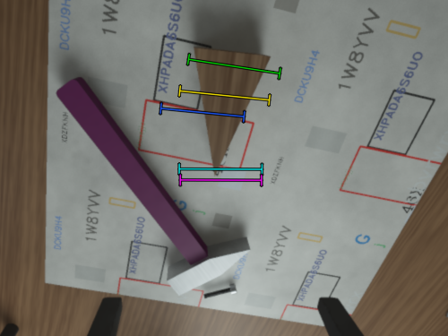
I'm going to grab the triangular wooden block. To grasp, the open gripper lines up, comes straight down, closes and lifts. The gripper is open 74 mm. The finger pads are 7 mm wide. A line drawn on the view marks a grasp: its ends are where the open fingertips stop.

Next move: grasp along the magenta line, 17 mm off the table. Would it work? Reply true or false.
false
